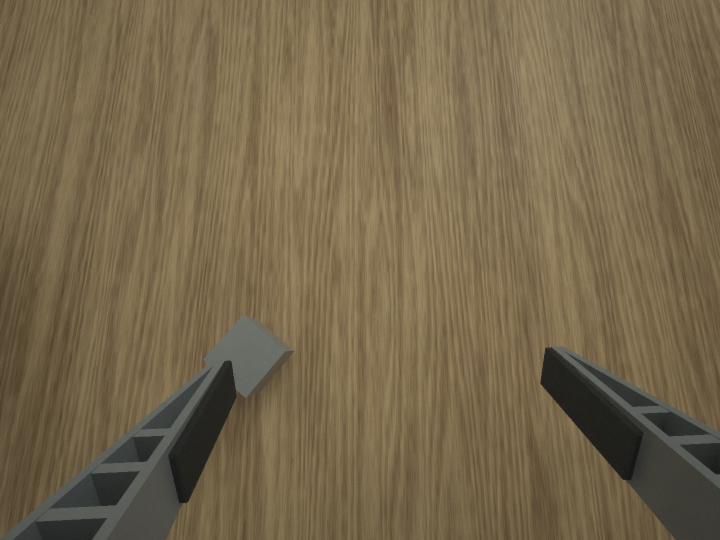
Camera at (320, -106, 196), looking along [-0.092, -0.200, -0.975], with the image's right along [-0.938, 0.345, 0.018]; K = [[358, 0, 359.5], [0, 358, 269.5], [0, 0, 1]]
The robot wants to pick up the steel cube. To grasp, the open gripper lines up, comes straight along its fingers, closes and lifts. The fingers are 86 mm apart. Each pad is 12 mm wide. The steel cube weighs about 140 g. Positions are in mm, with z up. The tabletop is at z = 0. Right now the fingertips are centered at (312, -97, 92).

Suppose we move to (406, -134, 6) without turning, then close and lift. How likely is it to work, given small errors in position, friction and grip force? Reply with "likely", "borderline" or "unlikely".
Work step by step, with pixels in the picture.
Open fingertips: (89, 362) and (260, 355)
Their height above the table: 6 mm
Way in: a finger hits the steel cube at (249, 392).
Answer: unlikely
